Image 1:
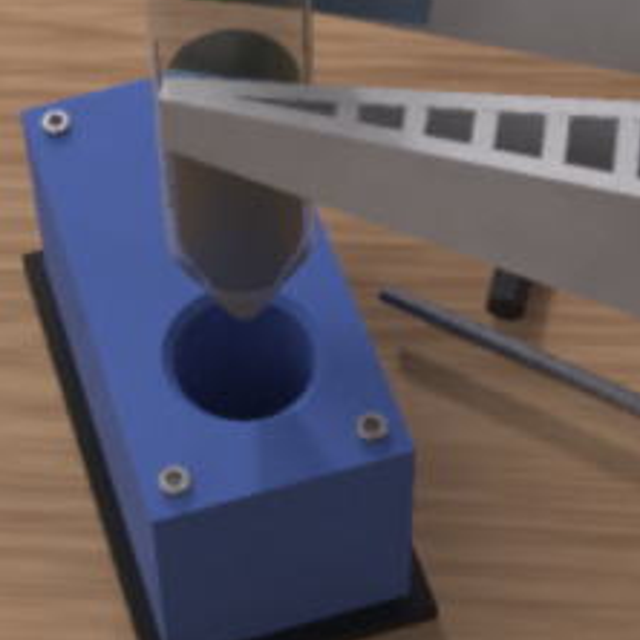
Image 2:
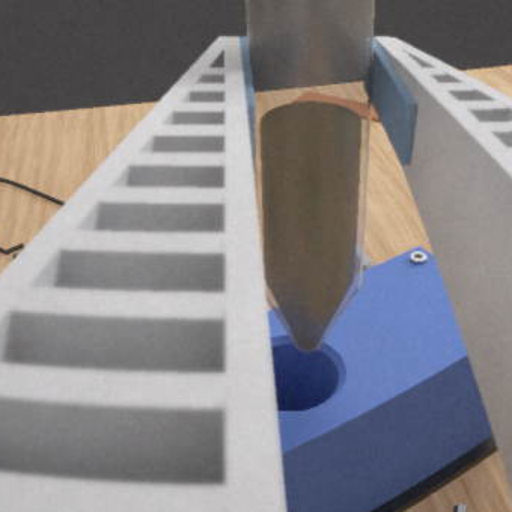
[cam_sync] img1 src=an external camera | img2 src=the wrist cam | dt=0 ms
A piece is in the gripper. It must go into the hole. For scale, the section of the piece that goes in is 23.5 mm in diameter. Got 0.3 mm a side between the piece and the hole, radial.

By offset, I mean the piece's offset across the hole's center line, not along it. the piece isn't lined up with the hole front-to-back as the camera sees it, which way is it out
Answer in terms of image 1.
back, away from the camera
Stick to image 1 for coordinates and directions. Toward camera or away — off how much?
4.0 mm away from the camera.
